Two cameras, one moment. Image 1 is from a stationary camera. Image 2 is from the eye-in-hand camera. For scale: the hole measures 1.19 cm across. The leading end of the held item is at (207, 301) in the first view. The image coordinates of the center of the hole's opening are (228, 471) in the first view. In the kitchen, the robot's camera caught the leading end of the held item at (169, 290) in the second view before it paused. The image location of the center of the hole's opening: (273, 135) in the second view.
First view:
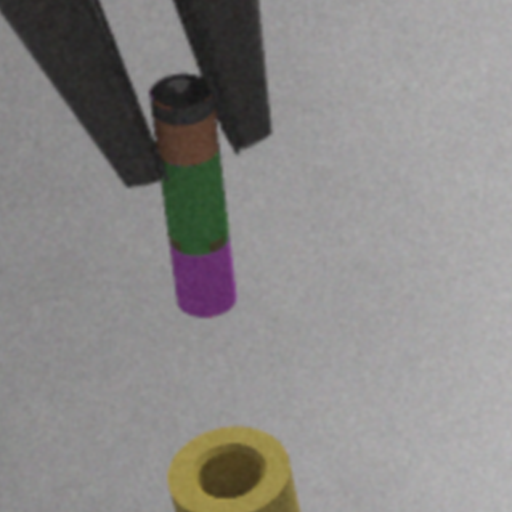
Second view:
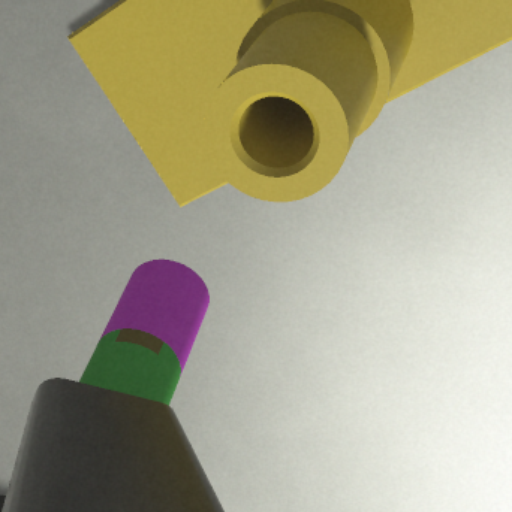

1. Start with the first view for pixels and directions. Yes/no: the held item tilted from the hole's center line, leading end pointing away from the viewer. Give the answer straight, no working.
no
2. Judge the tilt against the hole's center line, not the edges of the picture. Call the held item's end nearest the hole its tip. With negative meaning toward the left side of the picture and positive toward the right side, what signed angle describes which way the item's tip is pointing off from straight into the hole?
-5°
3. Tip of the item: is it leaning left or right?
Left.
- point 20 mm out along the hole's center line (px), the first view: (210, 397)
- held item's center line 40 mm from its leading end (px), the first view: (183, 110)
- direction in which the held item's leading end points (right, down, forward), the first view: [-0.03, 0.71, 0.71]
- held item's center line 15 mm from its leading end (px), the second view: (135, 369)
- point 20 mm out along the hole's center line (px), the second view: (239, 191)
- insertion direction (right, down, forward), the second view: [0.39, -0.55, 0.74]
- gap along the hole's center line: 44 mm
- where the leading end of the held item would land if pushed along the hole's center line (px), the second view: (259, 150)
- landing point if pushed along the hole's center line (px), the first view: (247, 469)
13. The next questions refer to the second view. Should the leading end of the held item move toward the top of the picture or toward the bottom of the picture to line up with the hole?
up
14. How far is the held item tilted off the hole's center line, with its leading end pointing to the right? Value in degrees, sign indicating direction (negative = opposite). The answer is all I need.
-3
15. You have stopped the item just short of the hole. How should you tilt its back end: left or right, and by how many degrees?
Left, 3°
